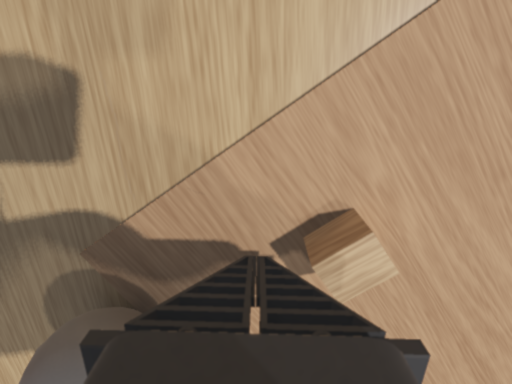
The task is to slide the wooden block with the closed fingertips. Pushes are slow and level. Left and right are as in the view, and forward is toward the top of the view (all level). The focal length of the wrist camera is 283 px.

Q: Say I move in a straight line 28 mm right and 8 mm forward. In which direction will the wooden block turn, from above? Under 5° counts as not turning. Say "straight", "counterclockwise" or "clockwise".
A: clockwise

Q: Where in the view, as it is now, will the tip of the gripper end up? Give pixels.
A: (321, 244)
